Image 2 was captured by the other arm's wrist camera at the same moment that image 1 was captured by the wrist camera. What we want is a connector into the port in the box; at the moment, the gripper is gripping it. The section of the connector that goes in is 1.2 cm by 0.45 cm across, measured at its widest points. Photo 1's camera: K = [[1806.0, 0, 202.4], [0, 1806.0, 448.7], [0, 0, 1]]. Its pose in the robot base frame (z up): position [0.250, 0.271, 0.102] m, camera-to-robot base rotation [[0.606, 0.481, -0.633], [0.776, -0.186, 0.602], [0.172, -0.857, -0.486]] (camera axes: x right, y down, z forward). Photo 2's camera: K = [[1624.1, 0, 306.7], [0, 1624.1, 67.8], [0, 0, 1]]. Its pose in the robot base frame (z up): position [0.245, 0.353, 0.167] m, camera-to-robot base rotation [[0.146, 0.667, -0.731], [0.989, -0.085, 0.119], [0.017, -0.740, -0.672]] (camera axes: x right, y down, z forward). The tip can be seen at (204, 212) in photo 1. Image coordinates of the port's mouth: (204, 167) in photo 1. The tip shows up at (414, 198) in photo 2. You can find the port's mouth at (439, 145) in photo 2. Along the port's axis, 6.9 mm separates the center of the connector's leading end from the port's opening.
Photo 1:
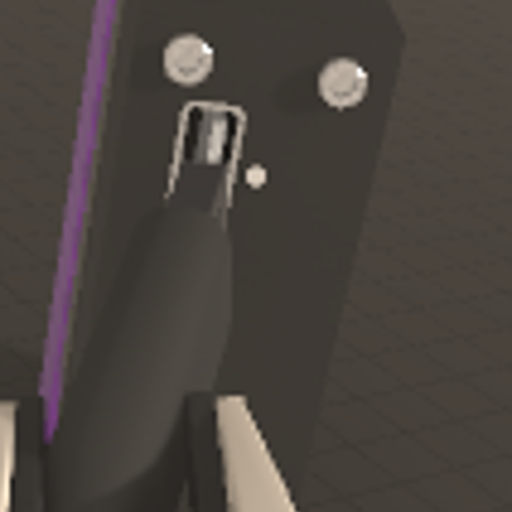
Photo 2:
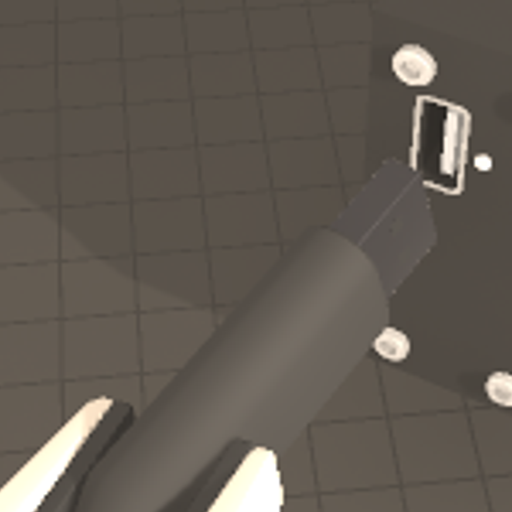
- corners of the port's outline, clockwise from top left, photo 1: (189, 105), (240, 113), (218, 227), (169, 220)
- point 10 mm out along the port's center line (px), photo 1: (209, 204)
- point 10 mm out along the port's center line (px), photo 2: (403, 202)
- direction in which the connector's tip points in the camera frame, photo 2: [0.61, -0.65, 0.46]
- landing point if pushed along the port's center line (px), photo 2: (438, 159)
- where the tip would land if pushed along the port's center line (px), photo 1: (201, 187)

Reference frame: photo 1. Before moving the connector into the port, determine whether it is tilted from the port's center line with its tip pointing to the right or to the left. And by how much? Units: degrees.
14° right

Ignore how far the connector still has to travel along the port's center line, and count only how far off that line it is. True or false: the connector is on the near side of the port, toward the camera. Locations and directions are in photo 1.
False

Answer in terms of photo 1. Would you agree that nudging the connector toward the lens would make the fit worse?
No

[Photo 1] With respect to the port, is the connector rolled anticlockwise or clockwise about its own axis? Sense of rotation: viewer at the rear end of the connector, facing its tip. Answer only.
anticlockwise

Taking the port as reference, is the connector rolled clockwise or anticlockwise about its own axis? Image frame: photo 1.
anticlockwise

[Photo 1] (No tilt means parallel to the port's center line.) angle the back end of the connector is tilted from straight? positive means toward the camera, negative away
-7°

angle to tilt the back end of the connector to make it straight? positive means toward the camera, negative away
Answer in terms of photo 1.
+7°
